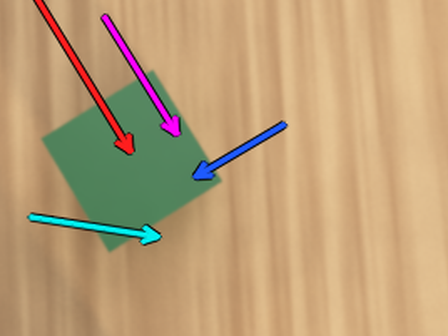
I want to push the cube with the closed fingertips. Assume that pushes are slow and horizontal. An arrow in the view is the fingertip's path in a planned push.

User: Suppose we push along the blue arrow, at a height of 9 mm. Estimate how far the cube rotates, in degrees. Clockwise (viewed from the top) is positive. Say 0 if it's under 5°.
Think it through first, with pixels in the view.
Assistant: The push goes from [283, 124] to [196, 176].
In the view, it goes mostly left.
The center of mass is at [135, 159].
The push's line passes below the center of mass.
Pushing left, below the center of mass, turns it clockwise.
Answer: 29
